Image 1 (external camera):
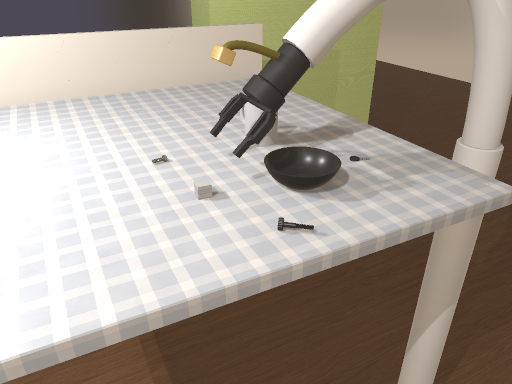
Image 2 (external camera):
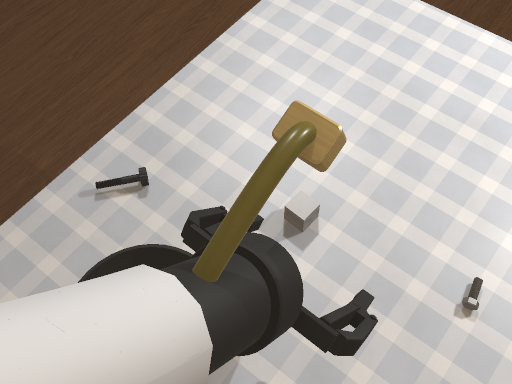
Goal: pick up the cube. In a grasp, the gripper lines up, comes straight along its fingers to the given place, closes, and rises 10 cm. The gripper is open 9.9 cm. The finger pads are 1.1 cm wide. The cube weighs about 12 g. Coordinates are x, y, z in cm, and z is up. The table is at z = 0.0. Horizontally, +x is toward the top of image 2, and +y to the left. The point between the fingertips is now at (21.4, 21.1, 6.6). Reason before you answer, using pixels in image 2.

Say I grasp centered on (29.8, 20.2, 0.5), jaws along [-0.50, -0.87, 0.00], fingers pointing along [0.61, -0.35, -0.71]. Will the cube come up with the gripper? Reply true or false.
Open fingertips: (265, 186) and (355, 228)
Their height above the table: 0.5 cm
Way in: clear.
The fingers overlap it by 3.2 cm from their tips.
Width at the pads: 2.7 cm
Once gripped, the pads press on it head-on.
Weight: about 12 g
Center of mass: (301, 211)
The pads can hold that.
Answer: true
